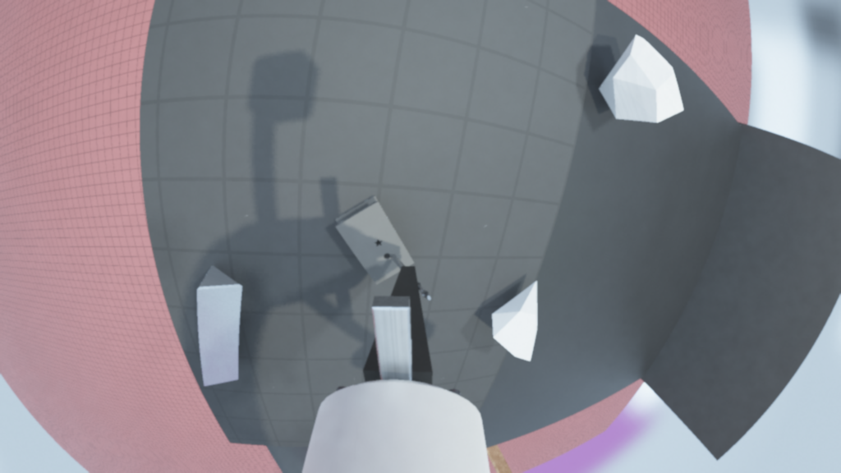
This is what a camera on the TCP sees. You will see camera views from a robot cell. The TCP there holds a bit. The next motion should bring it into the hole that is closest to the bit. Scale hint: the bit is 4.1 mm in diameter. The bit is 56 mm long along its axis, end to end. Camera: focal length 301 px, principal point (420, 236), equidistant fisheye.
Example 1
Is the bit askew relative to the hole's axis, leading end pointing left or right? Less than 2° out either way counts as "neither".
Left
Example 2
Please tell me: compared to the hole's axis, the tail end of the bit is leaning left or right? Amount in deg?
10° right
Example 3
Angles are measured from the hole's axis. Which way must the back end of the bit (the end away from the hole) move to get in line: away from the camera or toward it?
Toward it
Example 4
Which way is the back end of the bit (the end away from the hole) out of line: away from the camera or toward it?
Away from the camera
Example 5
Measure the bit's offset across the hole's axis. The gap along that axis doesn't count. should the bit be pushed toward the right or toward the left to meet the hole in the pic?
toward the left
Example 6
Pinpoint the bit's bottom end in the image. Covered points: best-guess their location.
(393, 256)
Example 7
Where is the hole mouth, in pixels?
(387, 256)
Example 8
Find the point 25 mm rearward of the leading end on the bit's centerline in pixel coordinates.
(407, 272)
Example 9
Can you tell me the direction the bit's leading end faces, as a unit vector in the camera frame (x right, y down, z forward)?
[-0.45, -0.39, 0.81]
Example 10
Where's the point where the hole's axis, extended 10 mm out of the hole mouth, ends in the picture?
(389, 262)
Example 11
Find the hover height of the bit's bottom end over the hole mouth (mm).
1.5
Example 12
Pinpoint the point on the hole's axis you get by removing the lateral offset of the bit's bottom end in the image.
(387, 257)
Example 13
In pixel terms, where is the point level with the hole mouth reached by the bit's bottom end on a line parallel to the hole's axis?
(392, 255)
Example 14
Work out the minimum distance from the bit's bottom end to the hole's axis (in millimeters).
4.2
